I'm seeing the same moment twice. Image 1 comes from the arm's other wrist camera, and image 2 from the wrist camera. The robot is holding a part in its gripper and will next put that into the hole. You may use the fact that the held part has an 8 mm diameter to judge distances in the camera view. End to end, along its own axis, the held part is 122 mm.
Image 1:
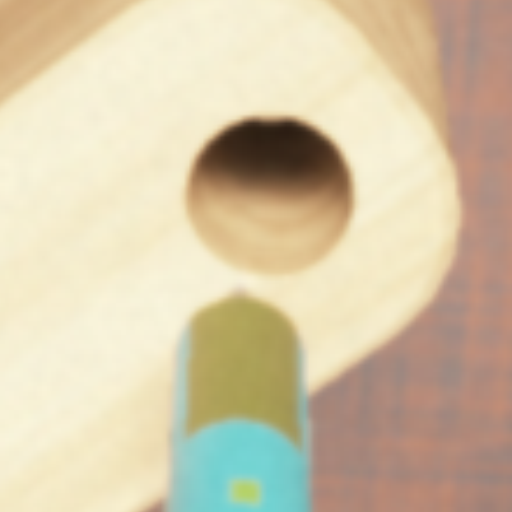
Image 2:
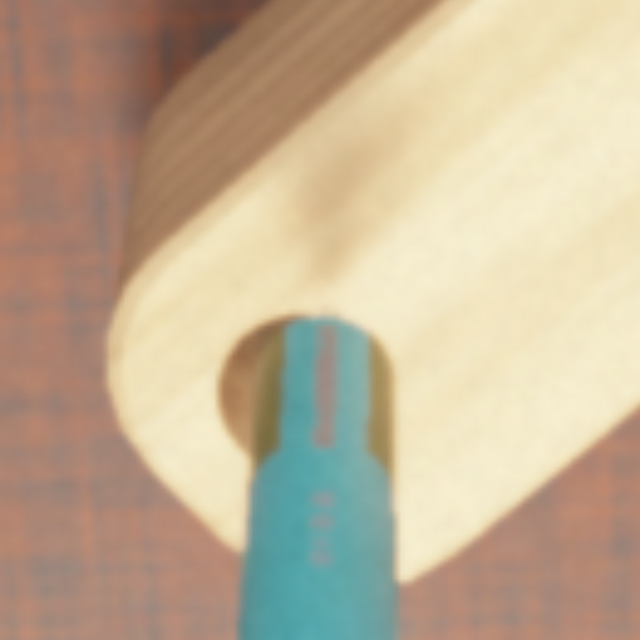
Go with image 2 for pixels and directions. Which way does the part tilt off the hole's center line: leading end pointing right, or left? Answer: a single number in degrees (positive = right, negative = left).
0
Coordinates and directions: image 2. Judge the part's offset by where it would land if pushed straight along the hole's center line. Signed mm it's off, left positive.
-1 mm
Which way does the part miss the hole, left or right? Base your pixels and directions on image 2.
right
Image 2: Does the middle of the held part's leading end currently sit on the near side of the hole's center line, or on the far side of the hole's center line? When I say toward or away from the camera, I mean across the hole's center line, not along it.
Near side
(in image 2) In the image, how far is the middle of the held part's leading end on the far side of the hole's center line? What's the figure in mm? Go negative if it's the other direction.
-6
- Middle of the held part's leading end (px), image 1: (240, 287)
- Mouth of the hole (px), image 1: (270, 195)
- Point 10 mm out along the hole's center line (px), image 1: (270, 255)
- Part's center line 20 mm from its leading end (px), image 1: (238, 422)
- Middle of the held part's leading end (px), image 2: (327, 312)
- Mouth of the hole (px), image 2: (303, 395)
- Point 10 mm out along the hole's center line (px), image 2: (301, 462)
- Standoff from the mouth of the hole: 1 mm
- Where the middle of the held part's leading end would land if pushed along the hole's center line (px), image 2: (327, 305)
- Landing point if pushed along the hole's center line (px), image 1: (240, 281)
